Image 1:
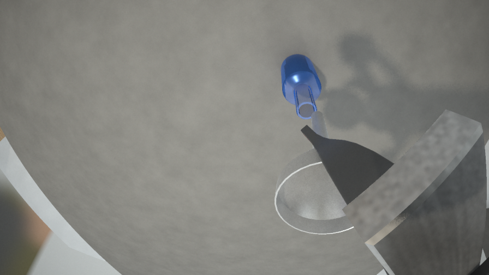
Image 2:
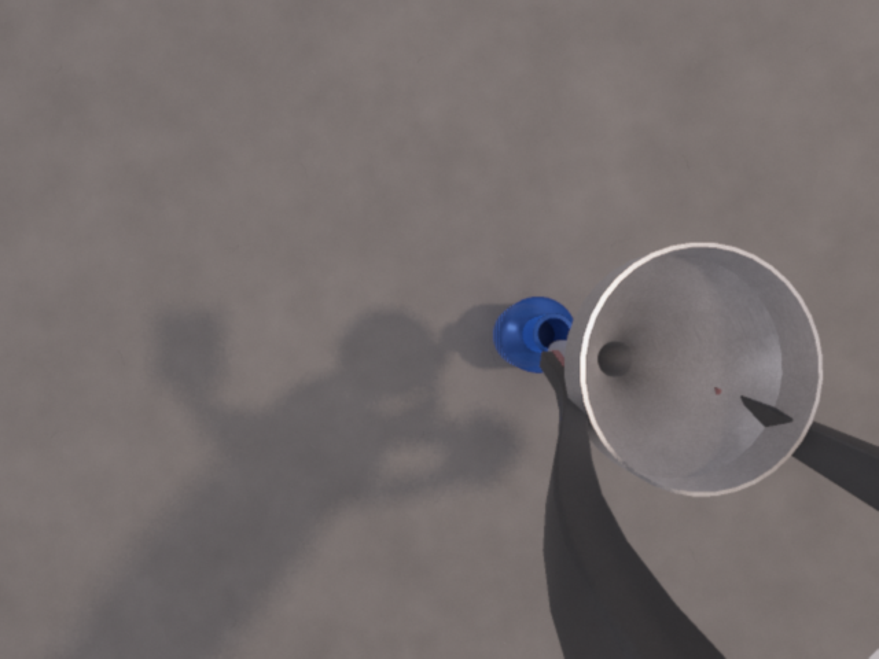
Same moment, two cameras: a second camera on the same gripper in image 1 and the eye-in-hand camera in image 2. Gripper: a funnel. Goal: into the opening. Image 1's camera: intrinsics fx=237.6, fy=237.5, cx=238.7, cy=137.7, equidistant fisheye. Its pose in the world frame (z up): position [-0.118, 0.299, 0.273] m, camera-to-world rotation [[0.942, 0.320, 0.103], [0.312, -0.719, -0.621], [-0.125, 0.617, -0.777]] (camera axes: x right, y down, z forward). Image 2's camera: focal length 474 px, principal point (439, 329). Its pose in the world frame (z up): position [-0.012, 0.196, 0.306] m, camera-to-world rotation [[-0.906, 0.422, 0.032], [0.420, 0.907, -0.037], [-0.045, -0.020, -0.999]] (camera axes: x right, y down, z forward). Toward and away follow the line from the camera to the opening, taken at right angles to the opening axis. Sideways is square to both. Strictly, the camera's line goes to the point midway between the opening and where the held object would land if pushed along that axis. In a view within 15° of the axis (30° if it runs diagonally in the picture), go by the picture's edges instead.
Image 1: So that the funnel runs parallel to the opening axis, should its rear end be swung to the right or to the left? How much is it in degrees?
right, 2.7°
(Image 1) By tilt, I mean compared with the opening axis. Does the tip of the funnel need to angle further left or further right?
Further left
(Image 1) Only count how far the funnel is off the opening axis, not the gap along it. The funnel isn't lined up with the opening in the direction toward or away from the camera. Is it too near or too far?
Too near
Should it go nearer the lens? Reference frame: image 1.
No
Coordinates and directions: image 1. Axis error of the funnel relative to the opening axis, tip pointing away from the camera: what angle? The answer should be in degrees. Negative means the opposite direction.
6.5
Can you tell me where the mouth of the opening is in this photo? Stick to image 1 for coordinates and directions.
(306, 110)
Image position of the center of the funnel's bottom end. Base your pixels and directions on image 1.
(317, 116)
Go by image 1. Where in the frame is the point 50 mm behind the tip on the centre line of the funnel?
(322, 153)
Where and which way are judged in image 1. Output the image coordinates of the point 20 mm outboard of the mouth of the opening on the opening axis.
(309, 123)
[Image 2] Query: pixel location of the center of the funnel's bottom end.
(559, 353)
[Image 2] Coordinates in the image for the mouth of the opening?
(554, 333)
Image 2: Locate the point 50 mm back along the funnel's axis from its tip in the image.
(615, 359)
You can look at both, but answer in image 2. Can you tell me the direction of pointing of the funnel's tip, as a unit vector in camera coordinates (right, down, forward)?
[-0.08, 0.01, 1.00]
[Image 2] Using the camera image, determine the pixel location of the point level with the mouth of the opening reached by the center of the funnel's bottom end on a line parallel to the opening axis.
(552, 352)
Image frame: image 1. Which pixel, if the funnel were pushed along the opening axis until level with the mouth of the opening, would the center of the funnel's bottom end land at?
(314, 106)
